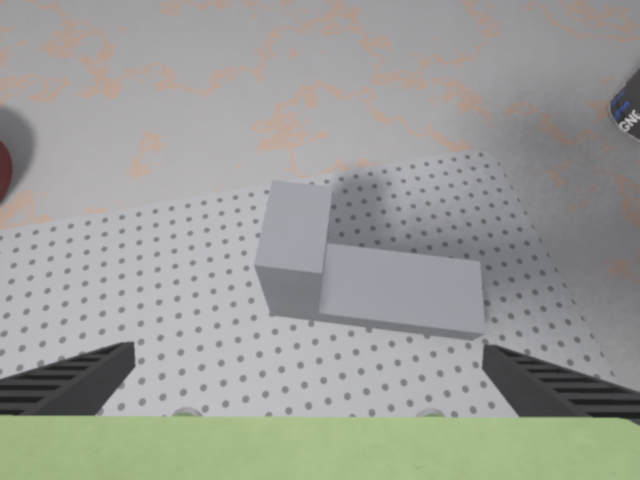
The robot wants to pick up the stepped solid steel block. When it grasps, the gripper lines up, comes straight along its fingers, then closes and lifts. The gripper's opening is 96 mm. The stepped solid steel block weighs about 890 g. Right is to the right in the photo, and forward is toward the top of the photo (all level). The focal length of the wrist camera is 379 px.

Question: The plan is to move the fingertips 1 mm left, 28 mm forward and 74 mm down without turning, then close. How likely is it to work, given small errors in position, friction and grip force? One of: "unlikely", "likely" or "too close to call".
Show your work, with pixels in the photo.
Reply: Open fingertips: [209, 322] and [408, 324]
Their height above the table: 14 mm
Way in: a finger hits the stepped solid steel block at [416, 324].
Answer: unlikely
